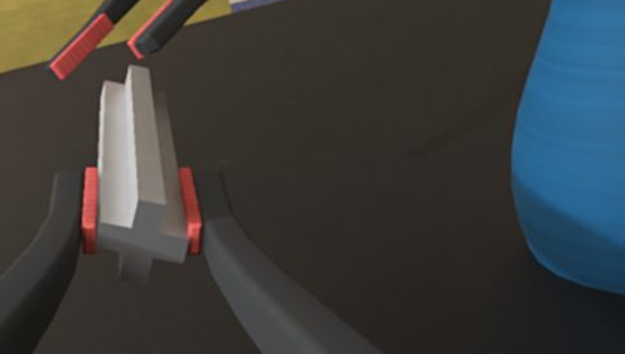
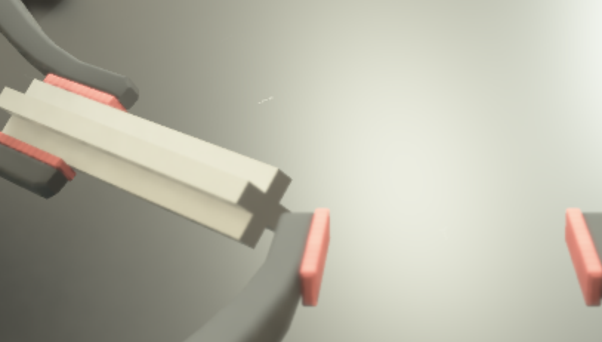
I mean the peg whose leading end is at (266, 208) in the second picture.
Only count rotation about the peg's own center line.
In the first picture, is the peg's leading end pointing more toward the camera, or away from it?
away

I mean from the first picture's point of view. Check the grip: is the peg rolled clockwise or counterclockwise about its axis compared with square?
clockwise

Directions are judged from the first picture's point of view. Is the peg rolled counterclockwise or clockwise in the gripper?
clockwise
